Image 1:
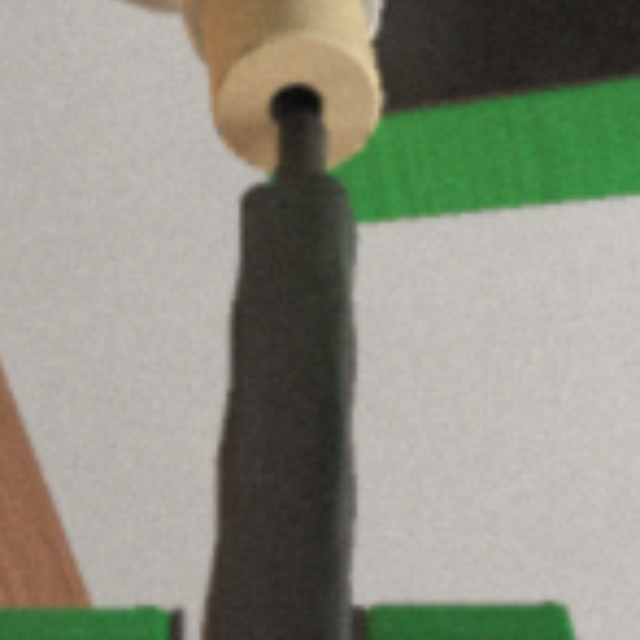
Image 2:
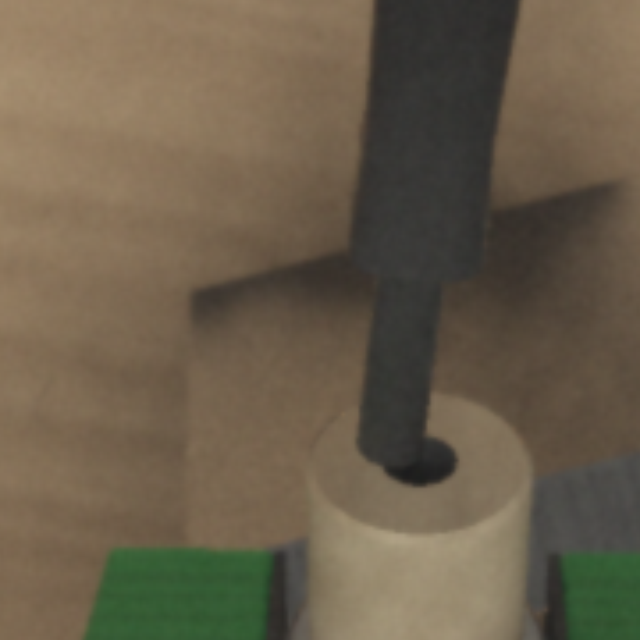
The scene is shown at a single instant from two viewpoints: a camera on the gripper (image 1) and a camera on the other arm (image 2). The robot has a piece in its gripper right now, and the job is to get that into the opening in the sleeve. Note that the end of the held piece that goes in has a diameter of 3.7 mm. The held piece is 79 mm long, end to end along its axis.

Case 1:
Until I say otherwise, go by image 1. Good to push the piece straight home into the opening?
Not yet. Swing the piece's back end 5.3° right and 5.0° to the far side, pivoting on its tip. Move the piece 1.6 mm to the near side. Then push it straight in.
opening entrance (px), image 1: (296, 107)
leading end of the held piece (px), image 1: (302, 131)
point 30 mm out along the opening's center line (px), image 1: (334, 362)
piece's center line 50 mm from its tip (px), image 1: (282, 566)
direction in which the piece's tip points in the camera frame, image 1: [0.04, -0.43, 0.90]
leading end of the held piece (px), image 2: (389, 448)
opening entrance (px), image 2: (419, 460)
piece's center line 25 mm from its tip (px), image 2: (441, 24)
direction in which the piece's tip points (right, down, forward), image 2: [-0.10, 0.89, 0.44]
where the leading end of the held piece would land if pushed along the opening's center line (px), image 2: (389, 460)
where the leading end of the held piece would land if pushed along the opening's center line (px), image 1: (301, 125)
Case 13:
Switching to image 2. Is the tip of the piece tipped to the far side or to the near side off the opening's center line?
near side
